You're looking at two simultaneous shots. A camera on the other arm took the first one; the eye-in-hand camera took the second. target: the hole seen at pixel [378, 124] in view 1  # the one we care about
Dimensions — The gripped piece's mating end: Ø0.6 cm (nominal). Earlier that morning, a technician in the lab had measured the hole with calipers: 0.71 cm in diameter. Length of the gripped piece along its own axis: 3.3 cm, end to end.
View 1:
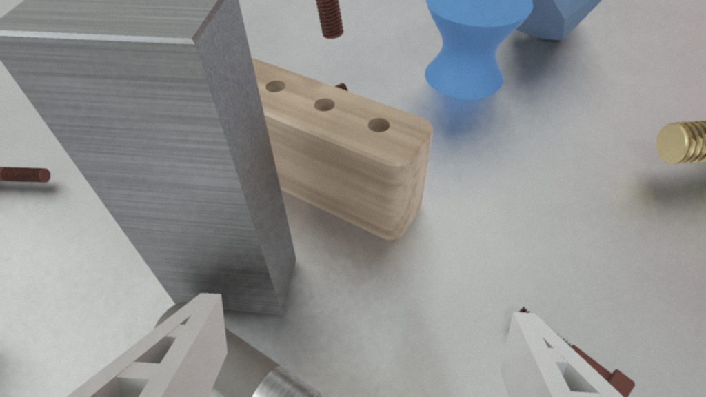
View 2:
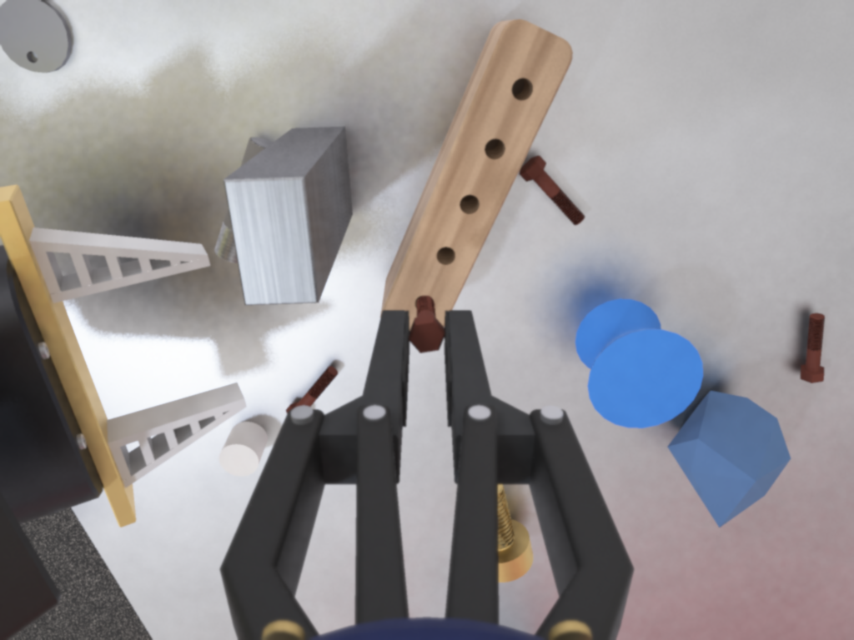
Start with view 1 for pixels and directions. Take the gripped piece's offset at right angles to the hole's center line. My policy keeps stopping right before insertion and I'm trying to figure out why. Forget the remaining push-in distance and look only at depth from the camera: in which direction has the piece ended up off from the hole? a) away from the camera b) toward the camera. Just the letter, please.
a
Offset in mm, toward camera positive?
-3 mm
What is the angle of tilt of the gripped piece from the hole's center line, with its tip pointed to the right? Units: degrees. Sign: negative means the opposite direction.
7
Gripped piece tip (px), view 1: [333, 33]
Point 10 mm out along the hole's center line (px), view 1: [379, 99]
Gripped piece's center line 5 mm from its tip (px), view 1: [330, 15]
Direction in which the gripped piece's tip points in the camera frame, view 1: [0.13, 0.66, 0.74]
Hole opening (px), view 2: [424, 303]
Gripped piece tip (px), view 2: [425, 303]
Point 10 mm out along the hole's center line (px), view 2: [424, 314]
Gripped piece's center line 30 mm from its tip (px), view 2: [426, 334]
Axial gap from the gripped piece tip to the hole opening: 30 mm
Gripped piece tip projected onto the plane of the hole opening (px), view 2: [425, 271]
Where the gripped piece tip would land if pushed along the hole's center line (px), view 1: [338, 120]
